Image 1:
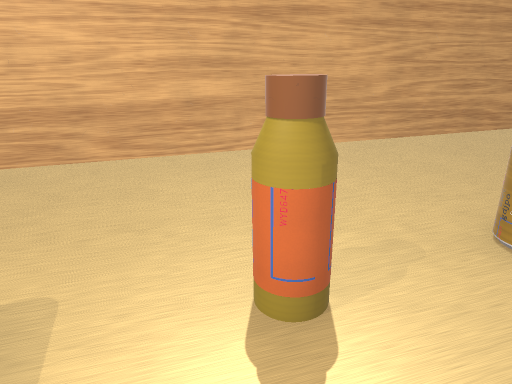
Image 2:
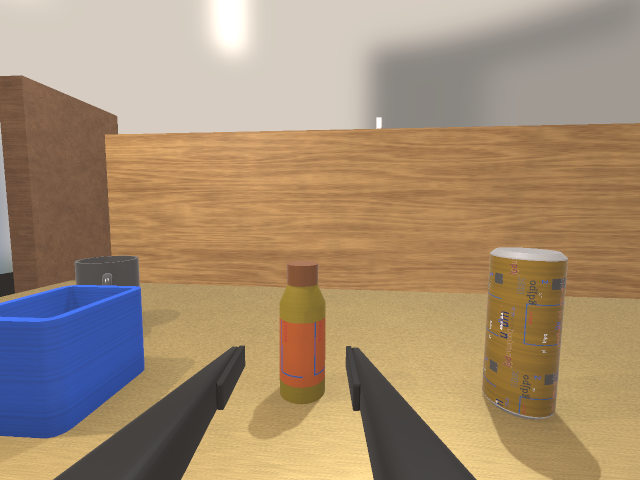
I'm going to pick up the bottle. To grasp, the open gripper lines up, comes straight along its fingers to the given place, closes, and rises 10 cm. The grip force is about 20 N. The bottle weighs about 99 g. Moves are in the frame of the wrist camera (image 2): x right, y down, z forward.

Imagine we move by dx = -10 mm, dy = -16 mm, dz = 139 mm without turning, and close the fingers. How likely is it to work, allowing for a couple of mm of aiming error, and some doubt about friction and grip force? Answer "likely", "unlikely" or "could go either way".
could go either way

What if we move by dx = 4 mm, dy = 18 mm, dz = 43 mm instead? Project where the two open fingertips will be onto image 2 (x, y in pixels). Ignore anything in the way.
[271, 357] and [345, 357]

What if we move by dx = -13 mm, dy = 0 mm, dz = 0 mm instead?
[213, 355] and [313, 356]
